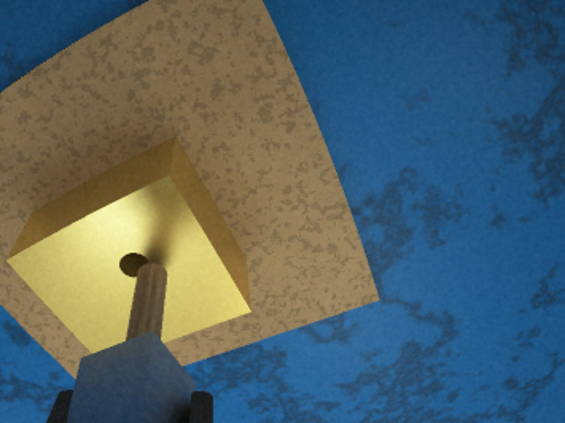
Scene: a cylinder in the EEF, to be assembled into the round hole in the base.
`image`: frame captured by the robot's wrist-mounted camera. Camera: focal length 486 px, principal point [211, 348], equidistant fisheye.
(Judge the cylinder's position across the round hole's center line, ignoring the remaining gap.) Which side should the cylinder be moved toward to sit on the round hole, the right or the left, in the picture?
left
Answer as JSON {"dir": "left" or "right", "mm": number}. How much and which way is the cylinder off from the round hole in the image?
{"dir": "right", "mm": 5.8}
